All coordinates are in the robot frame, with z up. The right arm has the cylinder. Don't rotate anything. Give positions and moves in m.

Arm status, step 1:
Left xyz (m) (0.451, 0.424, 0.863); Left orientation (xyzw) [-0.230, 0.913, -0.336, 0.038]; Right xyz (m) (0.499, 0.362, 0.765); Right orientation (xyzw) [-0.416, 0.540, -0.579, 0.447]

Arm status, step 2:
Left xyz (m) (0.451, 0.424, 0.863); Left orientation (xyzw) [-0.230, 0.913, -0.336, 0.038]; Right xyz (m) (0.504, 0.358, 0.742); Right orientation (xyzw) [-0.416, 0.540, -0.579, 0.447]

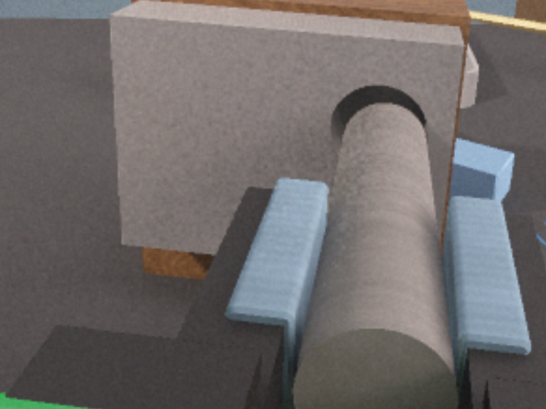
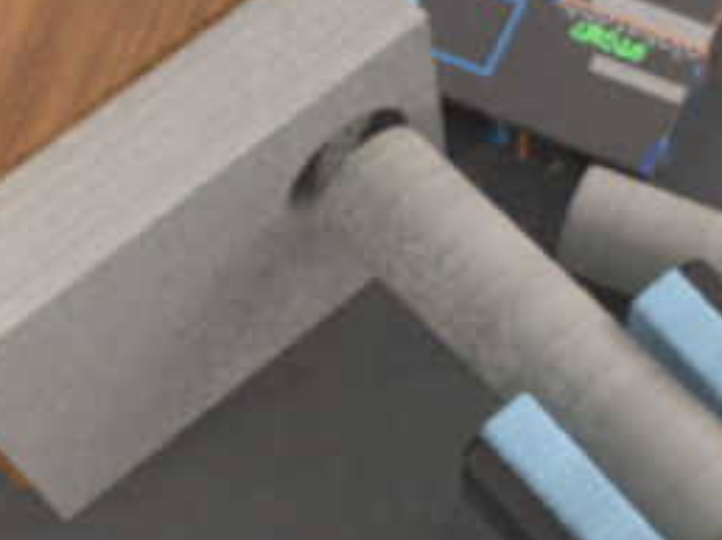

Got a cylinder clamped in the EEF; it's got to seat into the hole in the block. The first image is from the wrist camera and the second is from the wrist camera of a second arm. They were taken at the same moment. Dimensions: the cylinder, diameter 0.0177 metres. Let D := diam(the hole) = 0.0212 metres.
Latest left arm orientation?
[-0.230, 0.913, -0.336, 0.038]
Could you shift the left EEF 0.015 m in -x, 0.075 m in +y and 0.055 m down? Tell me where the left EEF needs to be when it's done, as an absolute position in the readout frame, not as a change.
(0.436, 0.499, 0.808)
